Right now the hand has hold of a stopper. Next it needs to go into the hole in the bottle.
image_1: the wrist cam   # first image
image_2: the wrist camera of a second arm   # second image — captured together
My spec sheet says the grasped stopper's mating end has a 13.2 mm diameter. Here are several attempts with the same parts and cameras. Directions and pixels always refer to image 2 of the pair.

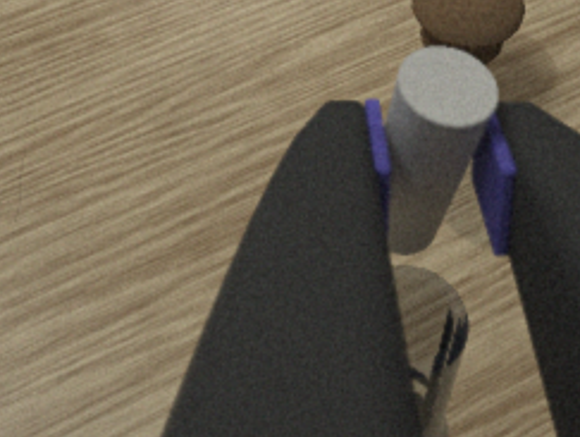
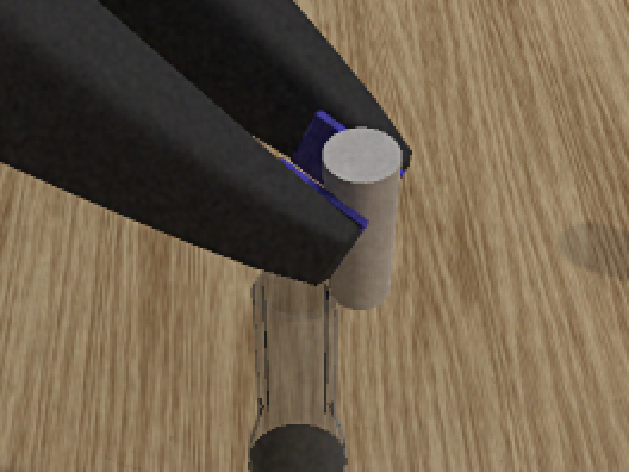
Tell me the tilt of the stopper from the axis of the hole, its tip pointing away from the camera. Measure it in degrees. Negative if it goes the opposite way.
+7
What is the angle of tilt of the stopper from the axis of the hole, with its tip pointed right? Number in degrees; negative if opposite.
+1
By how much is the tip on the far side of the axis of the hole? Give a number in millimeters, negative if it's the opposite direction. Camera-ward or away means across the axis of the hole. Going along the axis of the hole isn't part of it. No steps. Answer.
-4.7
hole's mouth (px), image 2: [295, 291]
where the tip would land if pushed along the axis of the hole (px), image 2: [358, 308]
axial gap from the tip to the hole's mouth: 5.9 mm

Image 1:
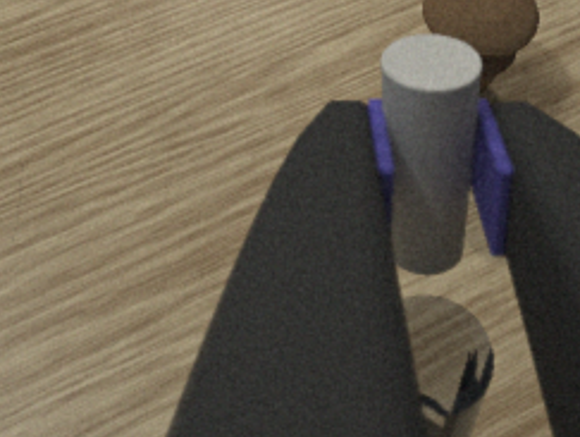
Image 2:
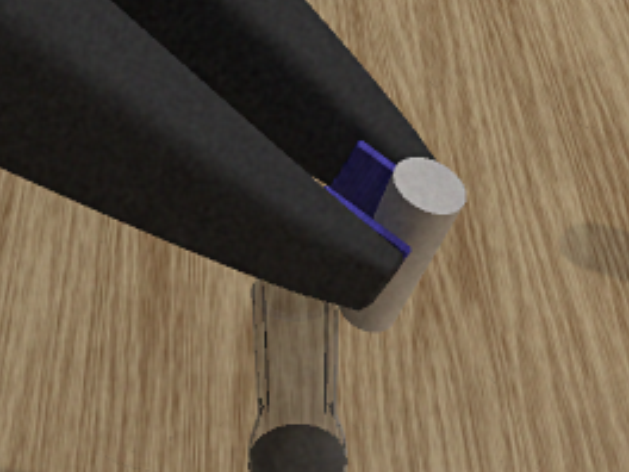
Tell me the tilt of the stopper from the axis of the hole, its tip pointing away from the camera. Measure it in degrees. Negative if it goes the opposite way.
+6
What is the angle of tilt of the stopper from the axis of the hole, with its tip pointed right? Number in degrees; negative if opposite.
-17
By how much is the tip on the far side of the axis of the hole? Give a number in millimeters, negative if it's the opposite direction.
-6.8
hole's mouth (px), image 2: [295, 291]
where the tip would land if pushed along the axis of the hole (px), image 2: [366, 315]
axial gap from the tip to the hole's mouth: 2.0 mm

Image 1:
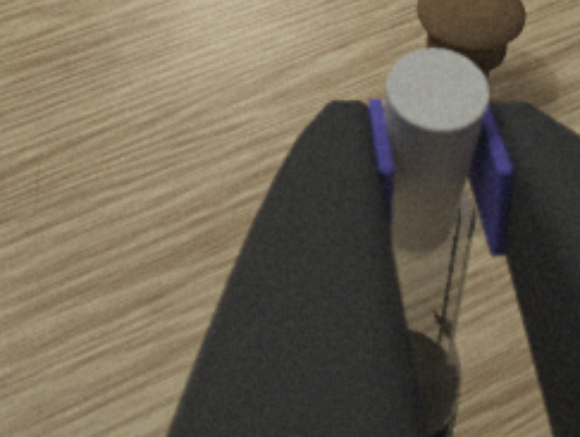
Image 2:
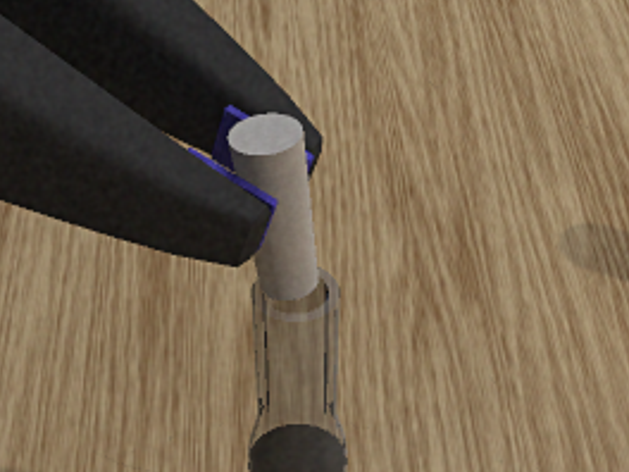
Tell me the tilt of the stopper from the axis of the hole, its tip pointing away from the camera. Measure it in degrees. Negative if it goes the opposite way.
-3
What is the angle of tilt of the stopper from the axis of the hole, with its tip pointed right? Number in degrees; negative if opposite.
+6
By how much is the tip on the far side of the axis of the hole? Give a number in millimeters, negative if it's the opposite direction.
+1.8
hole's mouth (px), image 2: [295, 291]
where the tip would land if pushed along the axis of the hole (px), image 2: [289, 285]
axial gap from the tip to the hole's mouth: 1.1 mm
